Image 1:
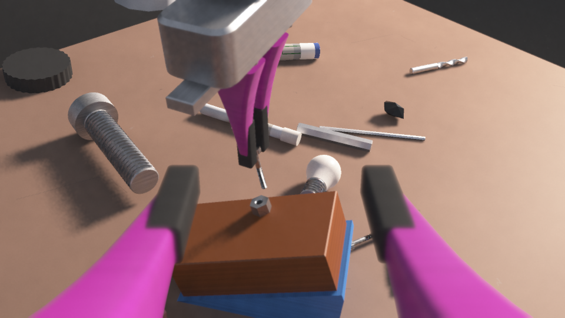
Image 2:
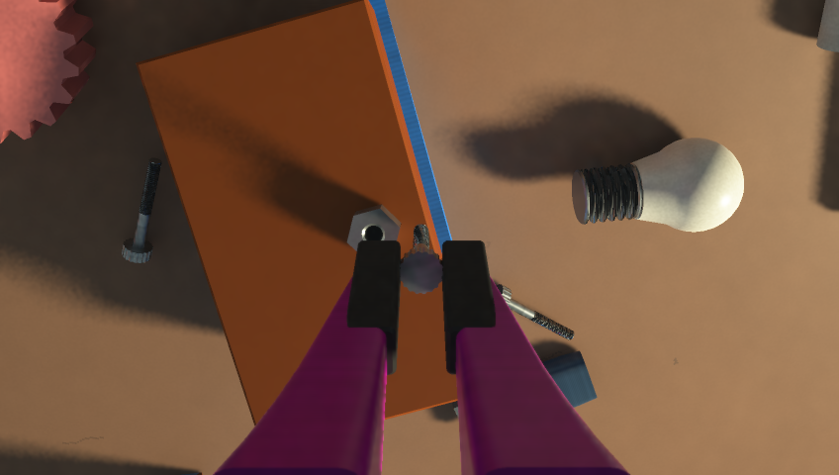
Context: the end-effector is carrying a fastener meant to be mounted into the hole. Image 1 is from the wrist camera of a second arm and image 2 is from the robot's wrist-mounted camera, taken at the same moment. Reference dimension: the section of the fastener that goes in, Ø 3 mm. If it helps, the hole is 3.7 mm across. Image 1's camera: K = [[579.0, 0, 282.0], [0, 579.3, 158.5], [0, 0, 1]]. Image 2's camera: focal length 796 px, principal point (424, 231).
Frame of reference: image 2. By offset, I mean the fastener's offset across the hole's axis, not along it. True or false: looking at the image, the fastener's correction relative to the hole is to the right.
False
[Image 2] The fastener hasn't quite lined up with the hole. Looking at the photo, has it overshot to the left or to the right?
It has overshot to the right.
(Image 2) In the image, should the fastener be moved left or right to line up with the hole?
Left
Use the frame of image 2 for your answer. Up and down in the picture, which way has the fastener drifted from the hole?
Up
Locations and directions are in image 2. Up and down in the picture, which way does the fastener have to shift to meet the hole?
Down
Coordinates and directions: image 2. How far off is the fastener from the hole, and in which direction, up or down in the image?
1 mm up
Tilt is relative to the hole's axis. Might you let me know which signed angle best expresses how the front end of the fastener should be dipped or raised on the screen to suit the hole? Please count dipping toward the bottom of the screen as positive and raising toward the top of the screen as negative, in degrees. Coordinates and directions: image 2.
+5°
